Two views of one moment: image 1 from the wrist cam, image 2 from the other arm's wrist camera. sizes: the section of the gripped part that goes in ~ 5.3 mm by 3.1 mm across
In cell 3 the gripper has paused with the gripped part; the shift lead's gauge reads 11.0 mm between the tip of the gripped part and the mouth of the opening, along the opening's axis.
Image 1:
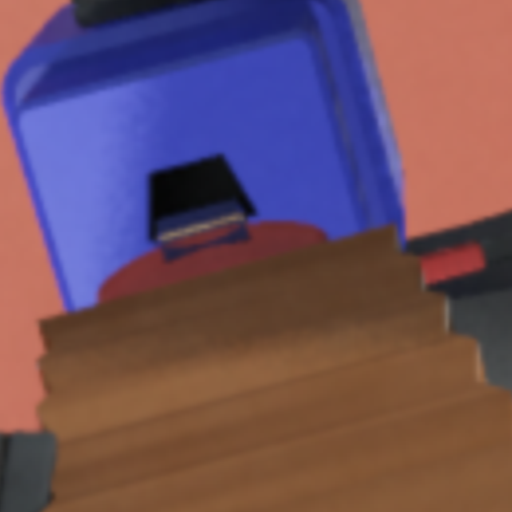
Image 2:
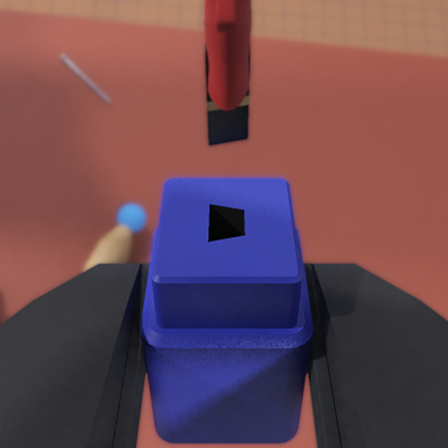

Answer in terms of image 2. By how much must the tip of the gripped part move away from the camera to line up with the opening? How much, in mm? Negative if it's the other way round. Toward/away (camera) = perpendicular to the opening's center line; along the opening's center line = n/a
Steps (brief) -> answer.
Image 2: tip at (228,126), opening at (226,222)
Image 1: tip at (204,242), opening at (194,196)
Let g be the gap along the axis, d the offset away from image 2's camera, and s the offset to the right in image 2
s ≈ 0.2 mm
In image 2 it looks 7.6 mm out along the axis: 0.77 g + 0.64 d = 7.6
In image 1 it looks 1.0 mm across the axis (right is positive): -0.84 d - 0.54 s = 1.0
Solving: g = 11.0 mm, d = -1.3 mm
=> 1.3
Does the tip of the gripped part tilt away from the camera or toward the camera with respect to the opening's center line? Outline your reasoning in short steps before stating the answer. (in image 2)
If it were straight, the gripped part would be seen about 60° from end-on
It's seen about 52° from end-on
Its tail end leans 60 - 52 = 8° toward the camera, so its tip points away from the camera
=> Away
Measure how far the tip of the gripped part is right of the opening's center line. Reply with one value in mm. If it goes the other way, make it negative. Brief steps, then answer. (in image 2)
Tip at (228,126), opening at (226,222)
Gap along the axis ≈ 11.0 mm
Pushed straight in, it lands at (228,231)
Its miss has a component of 1.6 px right
Scale that way ≈ 10.84 px/mm
Offset = 1.6 / 10.84 = 0.1 mm
=> 0.1
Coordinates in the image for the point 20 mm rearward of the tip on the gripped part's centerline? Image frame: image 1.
(241,365)
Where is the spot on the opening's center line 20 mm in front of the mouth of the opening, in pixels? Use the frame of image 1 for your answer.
(157,310)
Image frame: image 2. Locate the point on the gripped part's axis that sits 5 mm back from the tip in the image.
(228,71)
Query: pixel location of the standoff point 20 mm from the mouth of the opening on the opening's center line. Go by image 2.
(226,5)
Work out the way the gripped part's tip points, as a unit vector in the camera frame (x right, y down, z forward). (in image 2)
[0.01, 0.67, 0.74]
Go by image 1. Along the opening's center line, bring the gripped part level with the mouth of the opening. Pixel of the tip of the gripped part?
(220,186)
